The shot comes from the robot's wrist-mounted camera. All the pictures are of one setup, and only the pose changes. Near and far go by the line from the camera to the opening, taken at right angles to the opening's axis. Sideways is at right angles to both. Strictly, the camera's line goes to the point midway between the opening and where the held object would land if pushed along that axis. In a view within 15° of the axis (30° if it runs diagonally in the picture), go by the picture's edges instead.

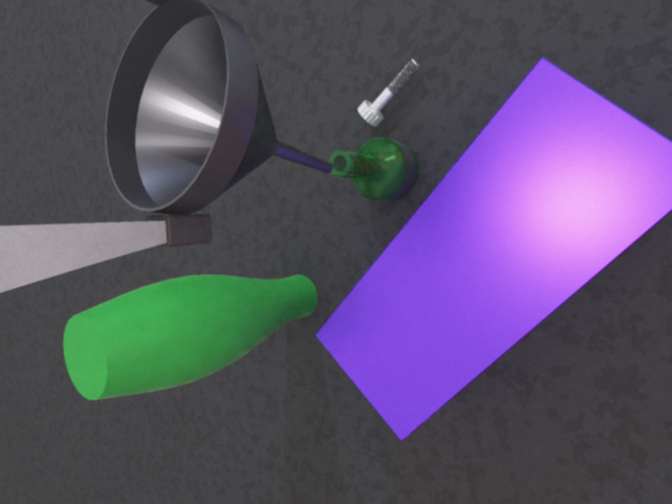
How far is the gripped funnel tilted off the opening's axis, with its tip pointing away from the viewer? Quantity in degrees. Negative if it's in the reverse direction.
-3.8

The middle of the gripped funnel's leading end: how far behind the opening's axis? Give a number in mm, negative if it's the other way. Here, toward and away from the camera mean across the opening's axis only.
2.4
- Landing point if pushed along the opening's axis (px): (334, 168)
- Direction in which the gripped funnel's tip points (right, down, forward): [0.58, 0.06, 0.81]

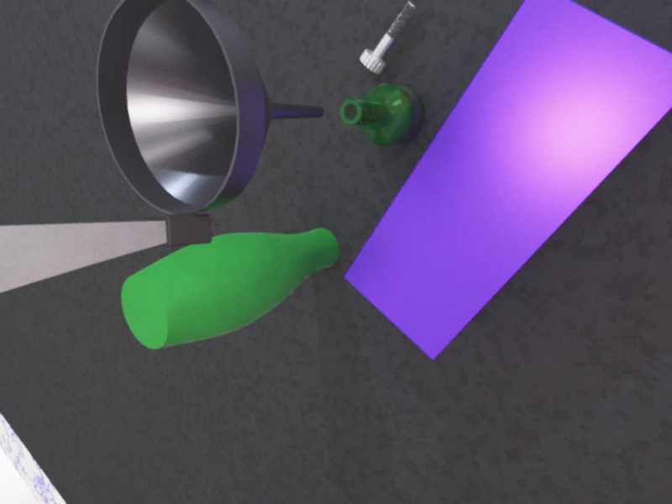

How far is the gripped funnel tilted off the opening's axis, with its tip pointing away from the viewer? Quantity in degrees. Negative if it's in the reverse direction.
2.0

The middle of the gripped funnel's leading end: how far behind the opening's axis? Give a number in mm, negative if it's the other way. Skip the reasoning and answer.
4.4
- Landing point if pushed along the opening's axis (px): (342, 113)
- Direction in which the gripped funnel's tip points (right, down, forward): [0.52, -0.27, 0.81]

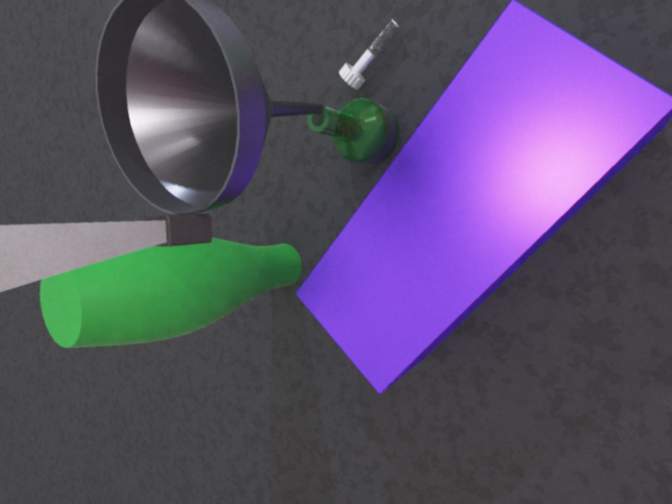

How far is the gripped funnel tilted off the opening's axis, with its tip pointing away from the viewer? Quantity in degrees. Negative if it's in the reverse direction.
4.9

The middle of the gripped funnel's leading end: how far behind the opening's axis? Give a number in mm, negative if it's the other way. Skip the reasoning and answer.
-0.9
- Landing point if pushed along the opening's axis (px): (322, 109)
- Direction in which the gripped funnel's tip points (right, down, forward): [0.52, -0.29, 0.80]

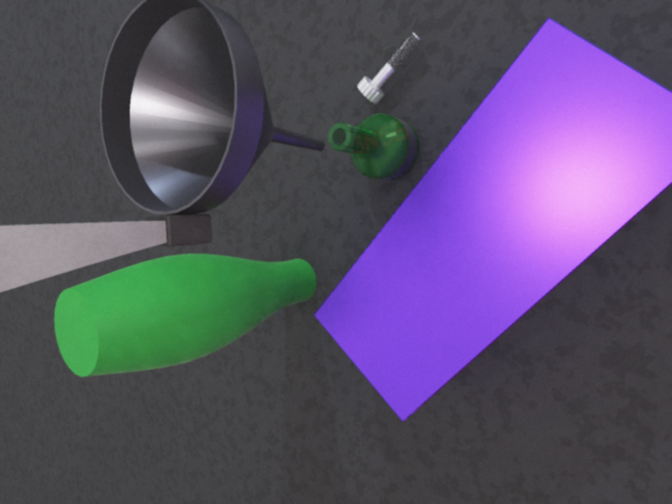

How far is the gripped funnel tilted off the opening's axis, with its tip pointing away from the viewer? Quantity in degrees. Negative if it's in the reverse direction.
1.2

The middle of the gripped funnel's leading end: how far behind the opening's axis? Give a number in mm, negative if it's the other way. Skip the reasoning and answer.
8.5
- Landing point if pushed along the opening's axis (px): (321, 145)
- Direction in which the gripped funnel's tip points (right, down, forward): [0.53, -0.08, 0.84]

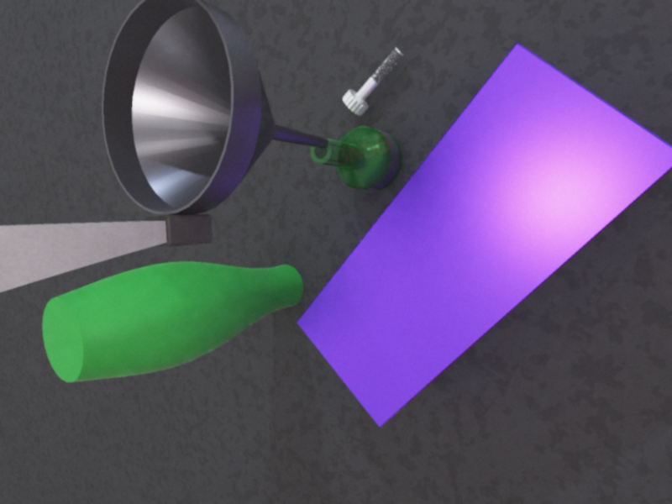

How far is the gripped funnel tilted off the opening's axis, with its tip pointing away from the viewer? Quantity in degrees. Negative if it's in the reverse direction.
0.0

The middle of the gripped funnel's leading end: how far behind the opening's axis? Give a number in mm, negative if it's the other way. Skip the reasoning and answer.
-1.2
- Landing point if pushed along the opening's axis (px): (324, 143)
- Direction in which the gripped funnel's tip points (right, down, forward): [0.55, -0.09, 0.83]

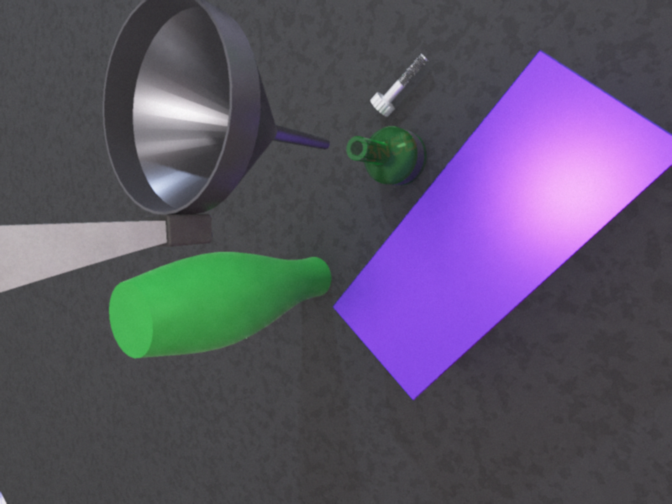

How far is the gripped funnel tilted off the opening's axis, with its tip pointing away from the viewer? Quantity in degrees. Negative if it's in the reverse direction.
-0.7

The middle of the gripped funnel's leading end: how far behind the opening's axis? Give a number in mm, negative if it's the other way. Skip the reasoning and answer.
0.8
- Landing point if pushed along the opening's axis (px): (354, 150)
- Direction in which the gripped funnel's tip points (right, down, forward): [0.56, -0.08, 0.82]

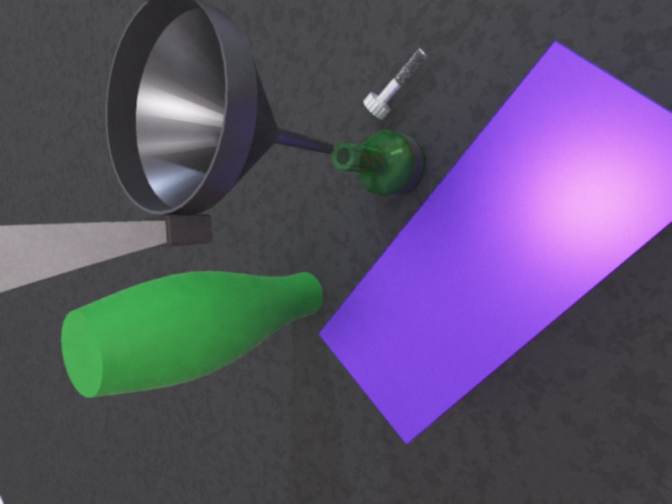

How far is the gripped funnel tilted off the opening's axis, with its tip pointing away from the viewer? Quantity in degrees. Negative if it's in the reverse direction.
-1.2

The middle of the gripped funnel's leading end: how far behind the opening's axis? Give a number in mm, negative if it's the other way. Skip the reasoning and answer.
7.9
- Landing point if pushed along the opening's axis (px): (330, 148)
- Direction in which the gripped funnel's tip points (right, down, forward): [0.59, -0.05, 0.81]

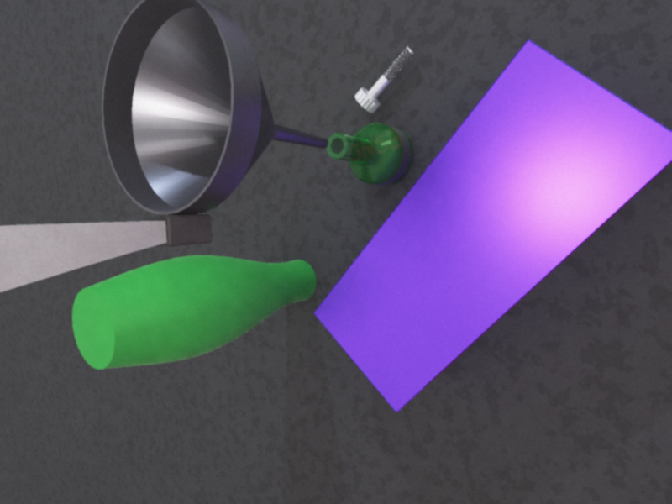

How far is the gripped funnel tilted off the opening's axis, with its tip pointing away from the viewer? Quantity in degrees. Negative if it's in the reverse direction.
0.0

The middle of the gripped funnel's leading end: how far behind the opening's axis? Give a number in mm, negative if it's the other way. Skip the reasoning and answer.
0.0
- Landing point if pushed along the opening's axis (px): (337, 145)
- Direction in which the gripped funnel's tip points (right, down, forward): [0.55, -0.09, 0.83]
